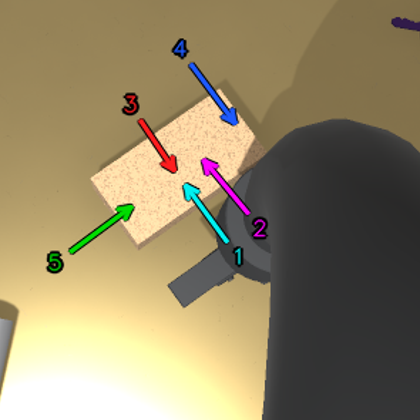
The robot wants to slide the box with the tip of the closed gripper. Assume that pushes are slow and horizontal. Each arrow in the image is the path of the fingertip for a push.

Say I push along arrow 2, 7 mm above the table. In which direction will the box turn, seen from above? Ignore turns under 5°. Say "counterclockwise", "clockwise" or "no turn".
counterclockwise
